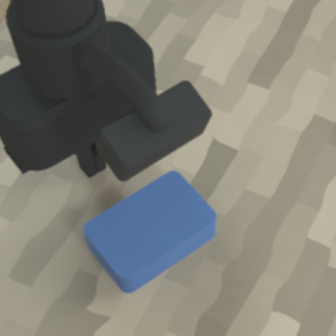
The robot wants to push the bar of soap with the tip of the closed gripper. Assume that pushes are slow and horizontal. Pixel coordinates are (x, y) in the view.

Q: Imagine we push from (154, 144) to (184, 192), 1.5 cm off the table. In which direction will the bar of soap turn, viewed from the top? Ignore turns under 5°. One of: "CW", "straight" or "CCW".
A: CW
